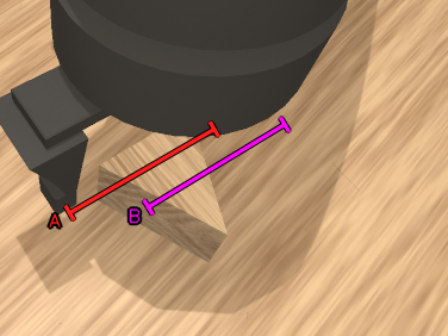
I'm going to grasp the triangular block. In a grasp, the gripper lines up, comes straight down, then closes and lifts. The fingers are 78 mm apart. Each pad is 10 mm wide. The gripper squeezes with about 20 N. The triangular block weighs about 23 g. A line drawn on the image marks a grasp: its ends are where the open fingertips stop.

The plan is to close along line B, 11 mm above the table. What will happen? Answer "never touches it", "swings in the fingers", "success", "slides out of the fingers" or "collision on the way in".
collision on the way in
